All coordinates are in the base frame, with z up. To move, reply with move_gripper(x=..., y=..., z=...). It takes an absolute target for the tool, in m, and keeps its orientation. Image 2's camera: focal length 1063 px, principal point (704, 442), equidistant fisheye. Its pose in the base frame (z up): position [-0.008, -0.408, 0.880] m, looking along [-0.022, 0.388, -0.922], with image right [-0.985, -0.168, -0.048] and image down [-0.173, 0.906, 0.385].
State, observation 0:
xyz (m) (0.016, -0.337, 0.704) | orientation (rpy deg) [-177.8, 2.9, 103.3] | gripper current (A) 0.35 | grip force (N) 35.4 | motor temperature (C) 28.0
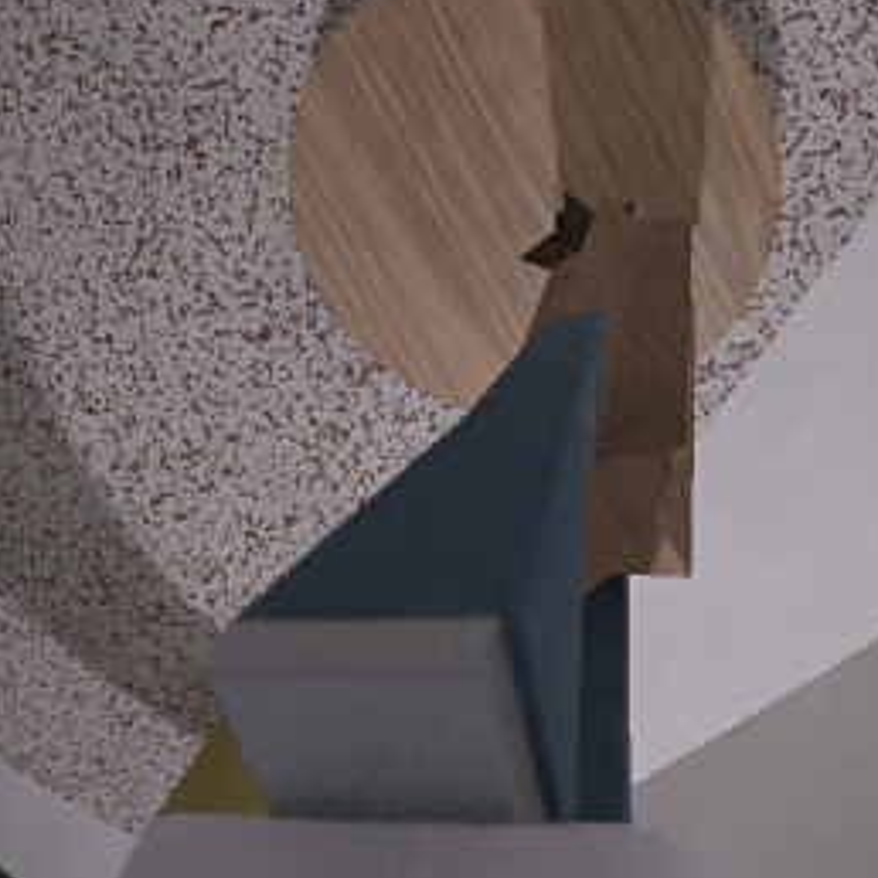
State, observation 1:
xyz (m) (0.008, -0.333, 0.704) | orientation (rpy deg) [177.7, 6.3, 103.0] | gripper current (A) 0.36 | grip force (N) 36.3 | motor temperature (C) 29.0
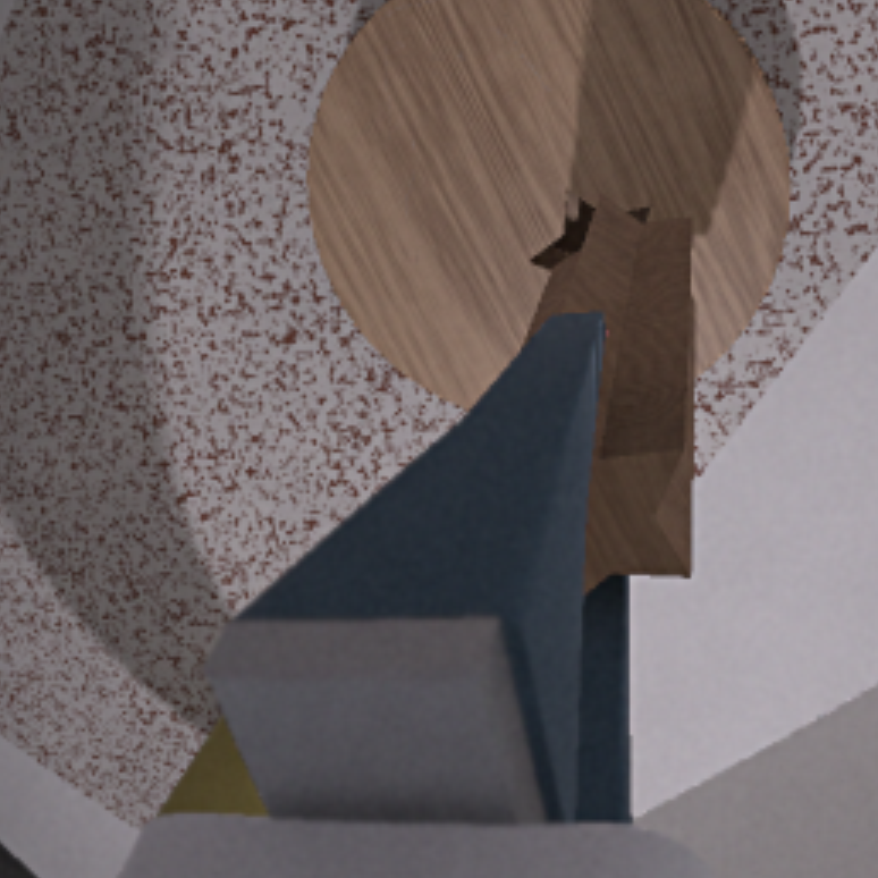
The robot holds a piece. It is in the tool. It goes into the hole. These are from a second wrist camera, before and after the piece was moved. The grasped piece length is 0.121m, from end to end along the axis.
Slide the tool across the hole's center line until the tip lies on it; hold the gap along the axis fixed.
move_gripper(x=0.020, y=-0.327, z=0.704)
